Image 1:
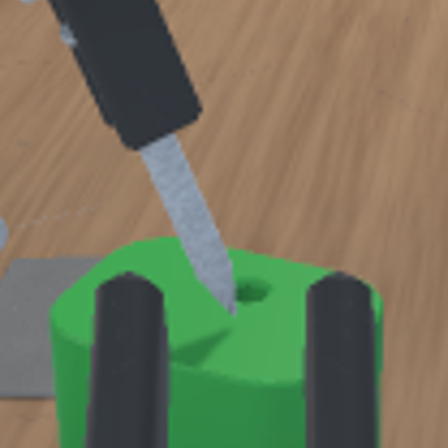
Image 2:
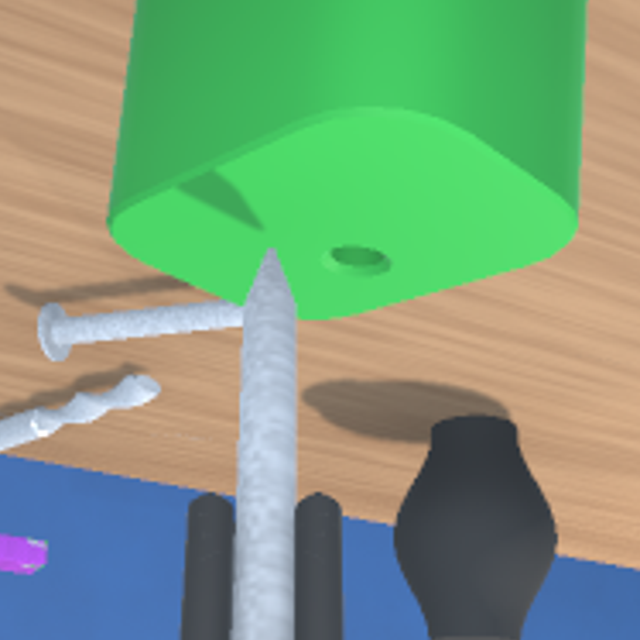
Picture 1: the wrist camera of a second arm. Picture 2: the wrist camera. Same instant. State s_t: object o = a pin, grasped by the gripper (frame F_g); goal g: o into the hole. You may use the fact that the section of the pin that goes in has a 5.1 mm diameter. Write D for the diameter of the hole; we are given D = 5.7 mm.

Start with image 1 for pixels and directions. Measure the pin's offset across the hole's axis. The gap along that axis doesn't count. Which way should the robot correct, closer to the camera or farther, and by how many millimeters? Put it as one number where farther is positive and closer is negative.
+10 mm
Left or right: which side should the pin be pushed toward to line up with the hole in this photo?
right
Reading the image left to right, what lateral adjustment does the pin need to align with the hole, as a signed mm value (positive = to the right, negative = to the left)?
+2 mm
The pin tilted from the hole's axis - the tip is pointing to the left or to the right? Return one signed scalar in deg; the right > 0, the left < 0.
19.7
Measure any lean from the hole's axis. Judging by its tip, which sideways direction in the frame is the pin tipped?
Right
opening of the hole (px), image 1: (247, 290)
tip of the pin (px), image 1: (234, 314)
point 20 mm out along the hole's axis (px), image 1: (244, 162)
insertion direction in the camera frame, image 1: [0.00, 0.87, 0.49]
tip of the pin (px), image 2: (271, 249)
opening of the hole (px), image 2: (356, 262)
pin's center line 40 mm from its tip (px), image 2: (263, 617)
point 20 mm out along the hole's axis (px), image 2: (340, 450)
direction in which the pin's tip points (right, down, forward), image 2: [0.00, -0.85, 0.52]
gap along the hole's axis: 0.002 m
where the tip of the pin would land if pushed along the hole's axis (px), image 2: (272, 234)
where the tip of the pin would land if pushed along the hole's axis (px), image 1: (234, 324)
